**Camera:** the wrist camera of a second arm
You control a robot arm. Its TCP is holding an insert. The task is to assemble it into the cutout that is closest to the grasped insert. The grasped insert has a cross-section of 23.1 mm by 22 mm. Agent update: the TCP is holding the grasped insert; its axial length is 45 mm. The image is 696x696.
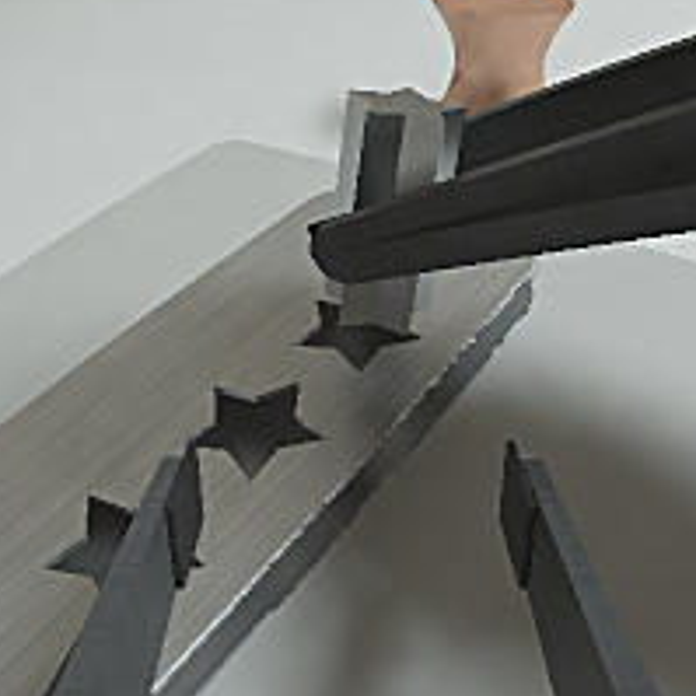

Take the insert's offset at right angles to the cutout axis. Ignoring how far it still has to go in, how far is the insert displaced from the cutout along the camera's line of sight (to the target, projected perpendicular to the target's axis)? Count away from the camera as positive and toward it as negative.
-2.8 mm
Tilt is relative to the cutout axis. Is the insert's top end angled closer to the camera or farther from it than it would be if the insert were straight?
It's angled farther from the camera.
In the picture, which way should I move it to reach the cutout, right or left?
left
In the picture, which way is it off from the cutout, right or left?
right
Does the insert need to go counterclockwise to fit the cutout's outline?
No
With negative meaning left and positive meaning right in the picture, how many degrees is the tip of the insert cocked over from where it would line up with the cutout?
-8°
